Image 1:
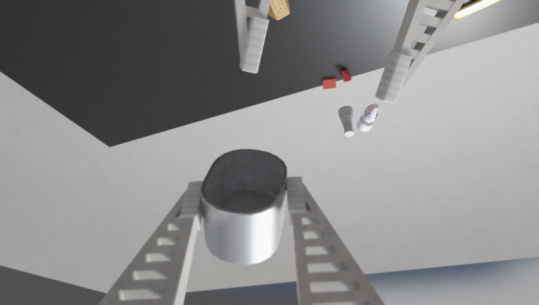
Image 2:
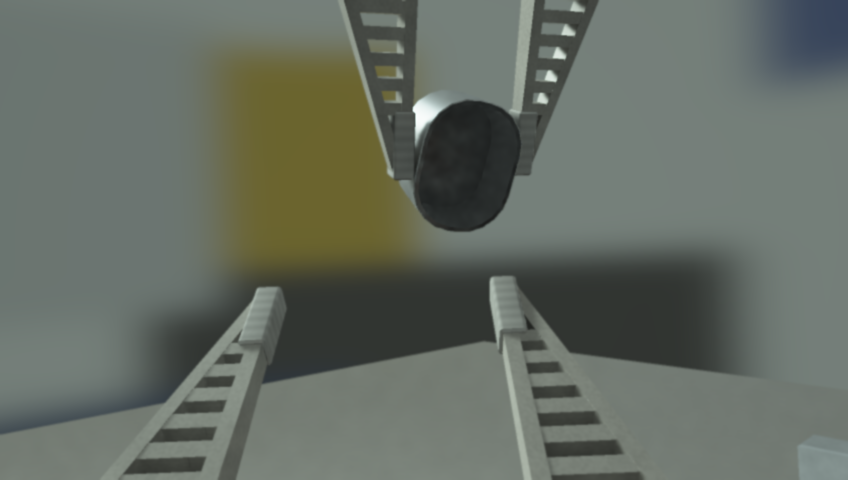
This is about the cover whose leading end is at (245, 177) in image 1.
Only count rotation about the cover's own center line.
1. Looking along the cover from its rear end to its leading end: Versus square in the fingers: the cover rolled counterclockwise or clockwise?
Counterclockwise
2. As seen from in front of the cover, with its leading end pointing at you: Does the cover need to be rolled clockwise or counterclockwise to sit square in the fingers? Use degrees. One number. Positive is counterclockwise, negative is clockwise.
11
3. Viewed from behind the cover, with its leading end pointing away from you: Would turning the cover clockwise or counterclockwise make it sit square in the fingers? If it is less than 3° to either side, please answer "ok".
Clockwise
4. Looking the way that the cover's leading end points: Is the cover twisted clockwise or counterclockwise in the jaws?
Counterclockwise
